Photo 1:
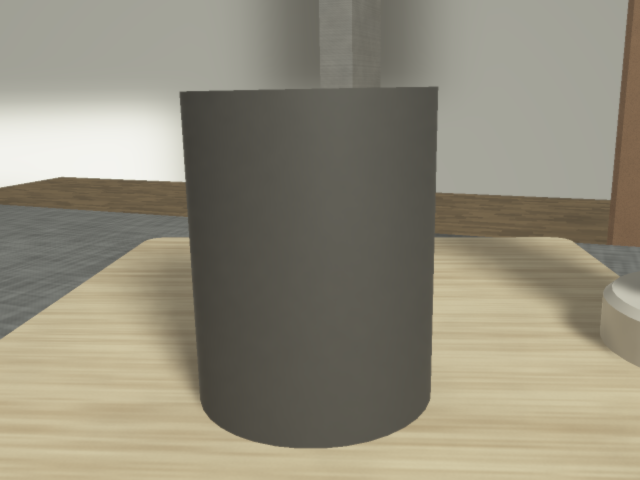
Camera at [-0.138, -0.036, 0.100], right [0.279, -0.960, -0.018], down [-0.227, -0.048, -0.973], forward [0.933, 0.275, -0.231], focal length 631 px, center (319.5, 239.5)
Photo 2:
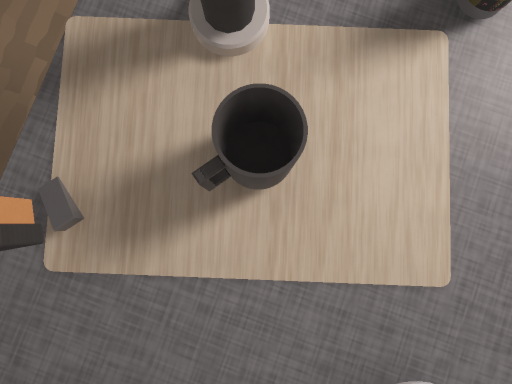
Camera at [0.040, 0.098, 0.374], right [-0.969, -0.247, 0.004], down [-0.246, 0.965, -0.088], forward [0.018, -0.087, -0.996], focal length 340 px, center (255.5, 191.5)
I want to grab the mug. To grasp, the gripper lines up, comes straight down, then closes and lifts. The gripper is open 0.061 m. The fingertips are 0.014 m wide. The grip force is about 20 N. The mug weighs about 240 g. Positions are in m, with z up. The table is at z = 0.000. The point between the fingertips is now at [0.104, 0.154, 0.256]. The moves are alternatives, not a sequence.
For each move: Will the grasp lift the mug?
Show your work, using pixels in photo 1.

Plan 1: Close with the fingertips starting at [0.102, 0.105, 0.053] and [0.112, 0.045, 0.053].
Open fingertips: [165, 204] and [303, 205]
Their height above the table: 0.053 m
Way in: clear.
The fingers overlap it by 0.033 m from their tips.
They meet a corner or a slope.
That's too steep for friction to hold.
Answer: No.

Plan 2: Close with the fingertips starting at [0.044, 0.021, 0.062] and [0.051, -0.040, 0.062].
Open fingertips: [310, 219] and [516, 221]
Their height above the table: 0.062 m
Way in: clear.
The fingers overlap it by 0.039 m from their tips.
Width at the pads: 0.009 m
Once gripped, the pads press on it about 10° from head-on.
Weight: about 240 g
Center of mass: [303, 261], 0.043 m horizontally from the middle of where it's gripped
The pads can hold that.
Answer: Yes.

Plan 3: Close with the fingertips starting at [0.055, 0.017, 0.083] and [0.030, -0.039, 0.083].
Open fingertips: [331, 146] and [516, 156]
Their height above the table: 0.083 m
Way in: clear.
The fingers overlap it by 0.018 m from their tips.
Width at the pads: 0.005 m
Once gripped, the pads press on it about 5° from head-on.
Weight: about 240 g
Center of mass: [303, 261], 0.043 m horizontally from the middle of where it's gripped
The pads can hold that.
Answer: Yes.
